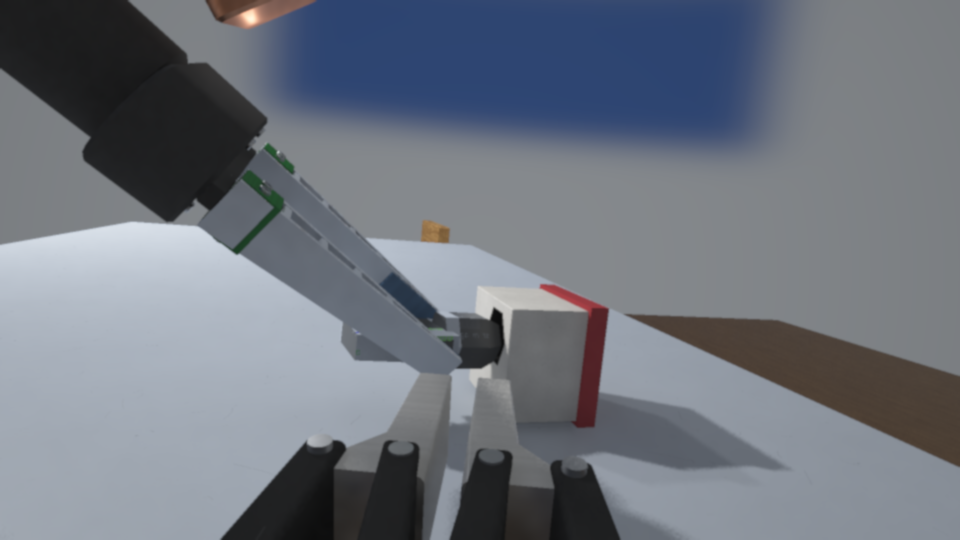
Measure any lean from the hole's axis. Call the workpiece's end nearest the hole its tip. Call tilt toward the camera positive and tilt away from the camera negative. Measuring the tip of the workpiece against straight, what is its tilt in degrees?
-8.9°
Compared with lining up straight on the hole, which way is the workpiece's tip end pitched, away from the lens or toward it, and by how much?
Away from the lens, 8.9°
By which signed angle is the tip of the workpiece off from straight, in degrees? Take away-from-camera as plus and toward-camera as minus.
+8.9°
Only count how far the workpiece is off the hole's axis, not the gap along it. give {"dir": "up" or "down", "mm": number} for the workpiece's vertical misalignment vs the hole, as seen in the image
{"dir": "down", "mm": 2.8}
